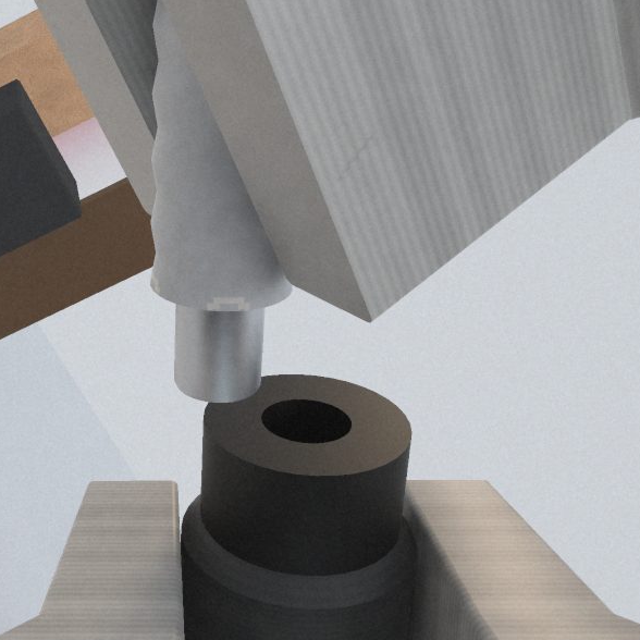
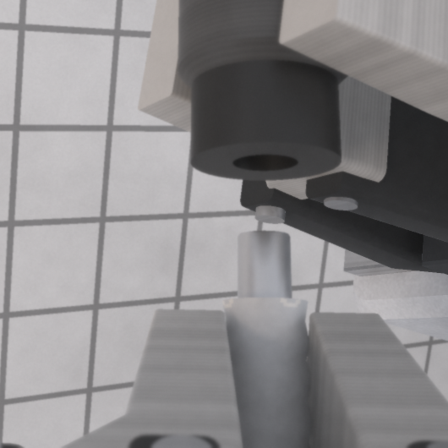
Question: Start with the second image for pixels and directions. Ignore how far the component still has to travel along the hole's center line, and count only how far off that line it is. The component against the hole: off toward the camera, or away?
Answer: away
